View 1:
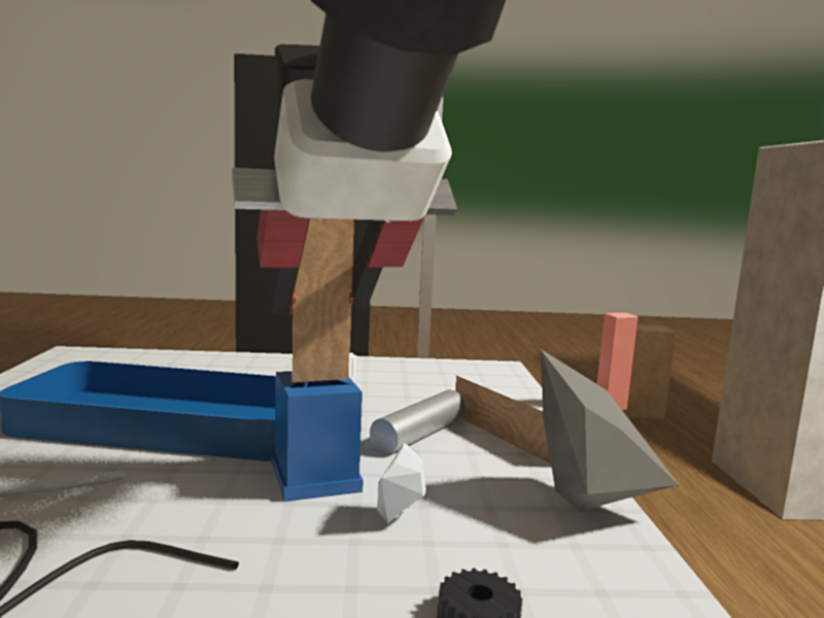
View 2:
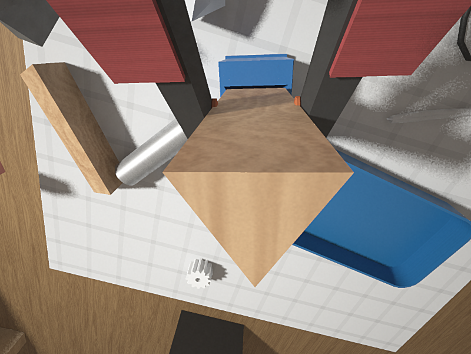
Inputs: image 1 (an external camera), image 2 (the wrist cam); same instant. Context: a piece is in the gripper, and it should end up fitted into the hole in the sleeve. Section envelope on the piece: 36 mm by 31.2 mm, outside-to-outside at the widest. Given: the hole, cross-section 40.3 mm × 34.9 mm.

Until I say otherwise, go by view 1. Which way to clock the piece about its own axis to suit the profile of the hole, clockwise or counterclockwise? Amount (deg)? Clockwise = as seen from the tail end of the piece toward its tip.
0°
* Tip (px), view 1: (317, 375)
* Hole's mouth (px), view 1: (317, 380)
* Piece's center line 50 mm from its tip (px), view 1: (319, 298)
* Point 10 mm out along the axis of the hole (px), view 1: (317, 365)
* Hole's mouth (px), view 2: (255, 104)
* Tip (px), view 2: (255, 105)
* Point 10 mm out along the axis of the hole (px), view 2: (255, 107)
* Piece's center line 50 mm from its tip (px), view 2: (255, 127)
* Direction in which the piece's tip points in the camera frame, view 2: [0.07, -0.45, 0.89]
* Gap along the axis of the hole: 3.6 mm
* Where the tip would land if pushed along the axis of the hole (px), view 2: (255, 104)
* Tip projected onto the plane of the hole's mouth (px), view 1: (317, 380)

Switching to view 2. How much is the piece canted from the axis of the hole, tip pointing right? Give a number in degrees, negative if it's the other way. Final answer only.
0
